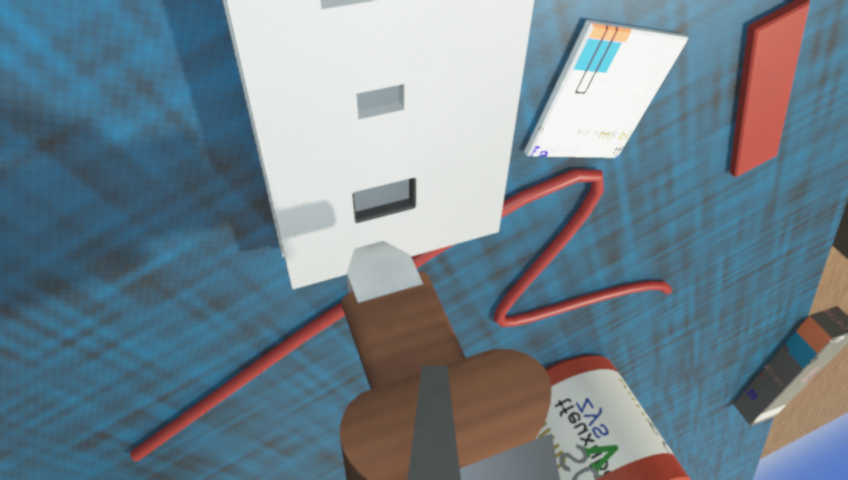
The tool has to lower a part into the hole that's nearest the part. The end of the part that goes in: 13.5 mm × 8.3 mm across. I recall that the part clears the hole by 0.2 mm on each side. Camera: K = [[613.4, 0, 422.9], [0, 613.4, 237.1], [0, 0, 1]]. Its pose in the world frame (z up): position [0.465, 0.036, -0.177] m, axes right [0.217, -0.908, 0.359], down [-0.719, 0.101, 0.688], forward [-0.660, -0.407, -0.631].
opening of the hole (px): (385, 200)
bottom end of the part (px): (369, 249)
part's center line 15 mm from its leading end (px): (392, 307)
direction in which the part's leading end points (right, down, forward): [-0.36, -0.77, 0.53]
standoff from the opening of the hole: 11.0 mm
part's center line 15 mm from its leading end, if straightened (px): (391, 302)
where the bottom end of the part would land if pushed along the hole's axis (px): (354, 215)

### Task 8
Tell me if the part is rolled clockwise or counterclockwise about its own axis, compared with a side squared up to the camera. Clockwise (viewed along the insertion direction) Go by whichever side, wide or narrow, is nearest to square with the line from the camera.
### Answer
clockwise

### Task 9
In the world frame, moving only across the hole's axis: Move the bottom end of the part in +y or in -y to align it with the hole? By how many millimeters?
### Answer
6.8 mm -y

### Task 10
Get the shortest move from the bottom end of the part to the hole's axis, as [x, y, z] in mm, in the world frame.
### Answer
[3.8, -6.8, 0.0]

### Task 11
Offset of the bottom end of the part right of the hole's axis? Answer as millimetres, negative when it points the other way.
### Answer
-7.7

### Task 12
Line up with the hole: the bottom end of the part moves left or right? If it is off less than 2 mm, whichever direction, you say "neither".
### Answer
right

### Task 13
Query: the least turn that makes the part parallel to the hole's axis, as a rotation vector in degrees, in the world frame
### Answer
[-2, 7, 0]

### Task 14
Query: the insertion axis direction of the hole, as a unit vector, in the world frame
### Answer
[0.00, 0.00, -1.00]

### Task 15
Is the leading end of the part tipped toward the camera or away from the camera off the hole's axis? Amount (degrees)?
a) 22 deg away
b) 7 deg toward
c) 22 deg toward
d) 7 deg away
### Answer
b
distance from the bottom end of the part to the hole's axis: 7.8 mm
